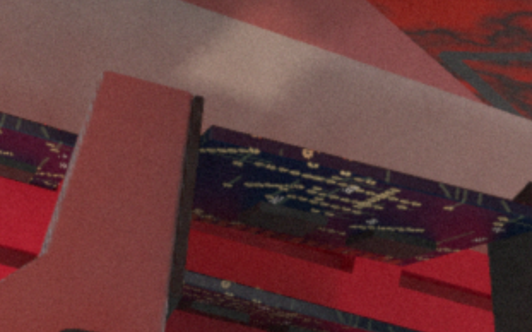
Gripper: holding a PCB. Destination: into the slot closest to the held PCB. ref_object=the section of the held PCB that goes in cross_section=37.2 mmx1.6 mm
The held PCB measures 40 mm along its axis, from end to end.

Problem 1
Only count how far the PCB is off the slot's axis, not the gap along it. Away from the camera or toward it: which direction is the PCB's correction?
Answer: Away from the camera.
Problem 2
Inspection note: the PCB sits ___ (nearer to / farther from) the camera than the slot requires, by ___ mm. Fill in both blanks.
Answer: Nearer to, 2.0 mm
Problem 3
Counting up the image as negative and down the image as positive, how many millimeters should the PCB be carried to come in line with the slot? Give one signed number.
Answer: -1.1 mm
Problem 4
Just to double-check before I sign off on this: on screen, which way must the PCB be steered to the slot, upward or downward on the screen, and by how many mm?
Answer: Upward, 1.1 mm
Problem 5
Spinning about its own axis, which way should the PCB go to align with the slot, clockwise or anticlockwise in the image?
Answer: It should go clockwise.
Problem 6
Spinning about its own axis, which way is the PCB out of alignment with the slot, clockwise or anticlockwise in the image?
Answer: It's out anticlockwise.
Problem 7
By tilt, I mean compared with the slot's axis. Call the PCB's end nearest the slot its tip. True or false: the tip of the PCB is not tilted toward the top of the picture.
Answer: True
